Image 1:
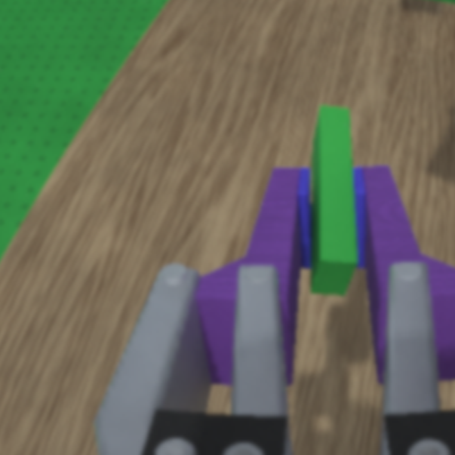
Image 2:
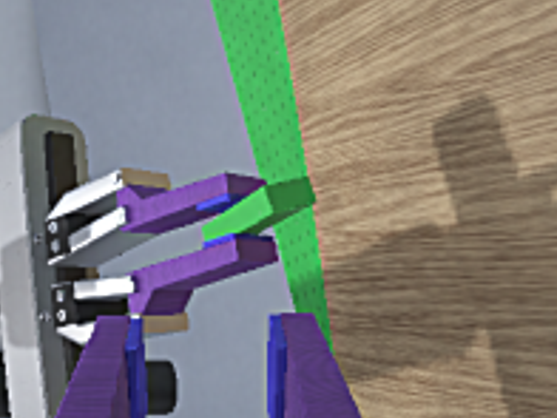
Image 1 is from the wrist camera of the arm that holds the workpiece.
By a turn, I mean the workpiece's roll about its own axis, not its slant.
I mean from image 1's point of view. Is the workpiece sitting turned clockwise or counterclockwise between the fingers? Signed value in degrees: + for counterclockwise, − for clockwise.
-10
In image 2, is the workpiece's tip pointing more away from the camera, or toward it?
toward
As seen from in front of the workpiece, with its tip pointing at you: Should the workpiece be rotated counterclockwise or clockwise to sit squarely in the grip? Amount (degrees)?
10° clockwise
